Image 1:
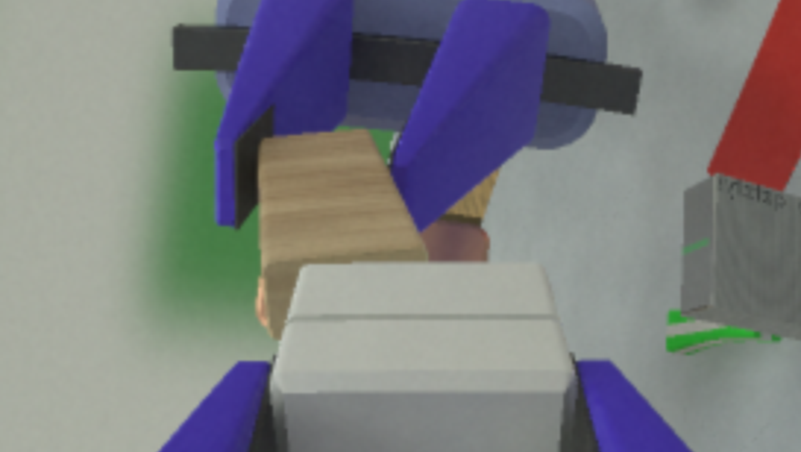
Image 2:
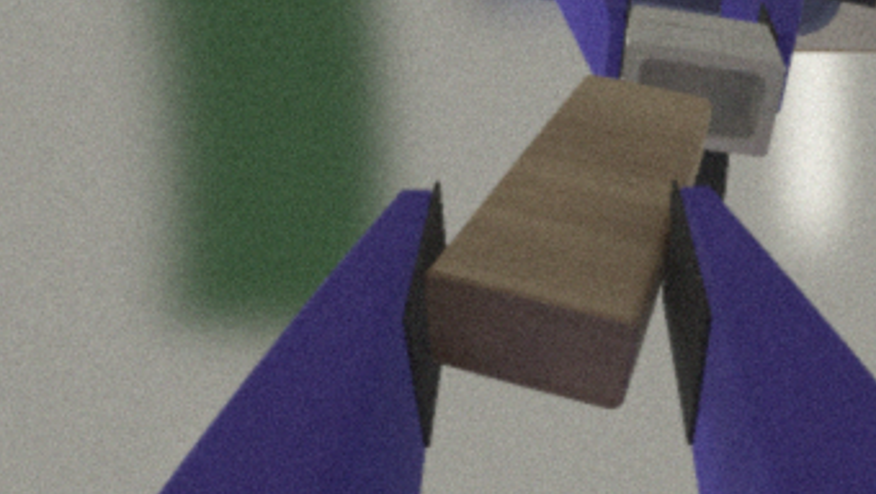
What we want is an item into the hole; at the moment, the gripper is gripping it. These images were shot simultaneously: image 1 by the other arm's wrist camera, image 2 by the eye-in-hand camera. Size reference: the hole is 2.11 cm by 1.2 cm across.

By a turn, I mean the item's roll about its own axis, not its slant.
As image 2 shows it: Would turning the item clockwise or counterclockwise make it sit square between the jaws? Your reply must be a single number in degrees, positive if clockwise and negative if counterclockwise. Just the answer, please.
-6.5
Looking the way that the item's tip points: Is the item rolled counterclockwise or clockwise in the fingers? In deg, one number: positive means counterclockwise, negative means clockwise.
-6.5
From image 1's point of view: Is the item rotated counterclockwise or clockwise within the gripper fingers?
Counterclockwise
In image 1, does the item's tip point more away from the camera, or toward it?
Toward
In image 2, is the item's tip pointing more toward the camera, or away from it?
Away
